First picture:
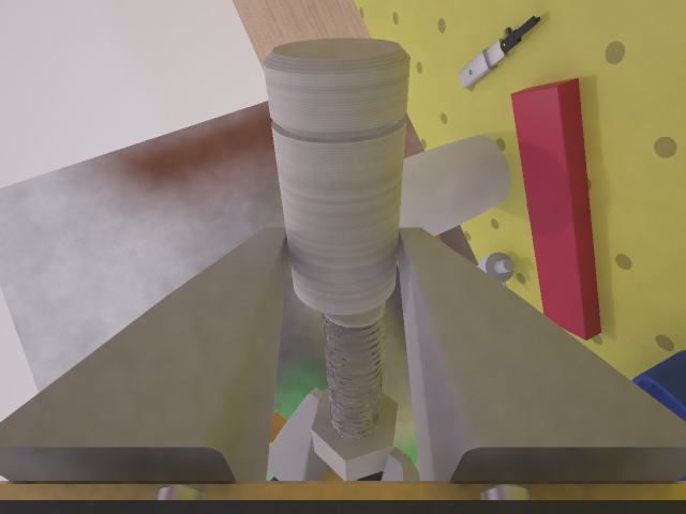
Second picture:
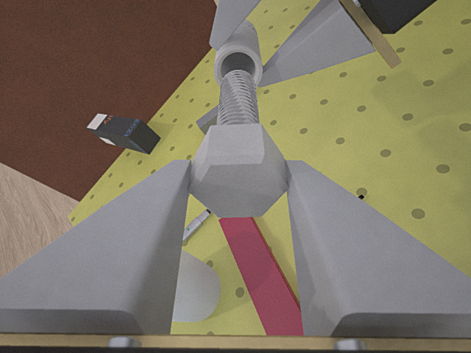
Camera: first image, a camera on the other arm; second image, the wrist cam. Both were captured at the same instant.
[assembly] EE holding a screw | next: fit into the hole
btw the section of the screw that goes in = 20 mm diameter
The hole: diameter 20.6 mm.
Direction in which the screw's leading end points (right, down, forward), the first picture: [-0.03, -0.80, -0.59]
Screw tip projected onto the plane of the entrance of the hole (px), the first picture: (352, 272)
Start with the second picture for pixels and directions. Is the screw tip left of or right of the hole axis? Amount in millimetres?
0 mm
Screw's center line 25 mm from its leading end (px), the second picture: (238, 109)
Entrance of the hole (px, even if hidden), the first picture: (344, 278)
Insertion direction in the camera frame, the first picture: [-0.03, -0.80, -0.59]
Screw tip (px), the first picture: (353, 301)
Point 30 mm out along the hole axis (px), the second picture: (237, 97)
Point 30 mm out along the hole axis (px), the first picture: (346, 349)
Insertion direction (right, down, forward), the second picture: [0.01, -0.70, 0.71]
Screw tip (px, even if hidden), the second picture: (238, 86)
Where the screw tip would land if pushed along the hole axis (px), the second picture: (238, 77)
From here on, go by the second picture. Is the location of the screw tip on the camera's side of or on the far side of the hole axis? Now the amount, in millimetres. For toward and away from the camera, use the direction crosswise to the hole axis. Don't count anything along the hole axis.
4 mm to the far side
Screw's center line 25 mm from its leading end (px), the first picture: (354, 355)
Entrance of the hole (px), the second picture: (238, 71)
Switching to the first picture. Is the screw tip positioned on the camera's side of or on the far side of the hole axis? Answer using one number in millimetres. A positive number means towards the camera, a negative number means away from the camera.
-3
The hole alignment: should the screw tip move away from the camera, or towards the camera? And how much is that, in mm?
3 mm towards
